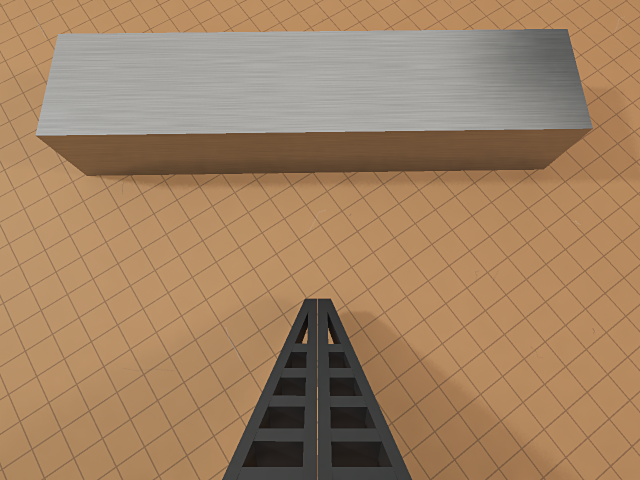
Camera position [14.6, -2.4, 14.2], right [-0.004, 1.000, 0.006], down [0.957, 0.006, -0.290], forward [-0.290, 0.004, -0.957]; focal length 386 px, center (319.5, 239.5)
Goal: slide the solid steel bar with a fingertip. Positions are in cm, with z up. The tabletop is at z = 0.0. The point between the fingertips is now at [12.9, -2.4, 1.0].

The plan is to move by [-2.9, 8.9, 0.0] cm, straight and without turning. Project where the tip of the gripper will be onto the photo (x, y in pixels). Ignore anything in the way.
[565, 224]

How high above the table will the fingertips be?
1.0 cm

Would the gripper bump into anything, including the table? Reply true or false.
false

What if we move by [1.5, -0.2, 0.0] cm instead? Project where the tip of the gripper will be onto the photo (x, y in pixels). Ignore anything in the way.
[311, 350]
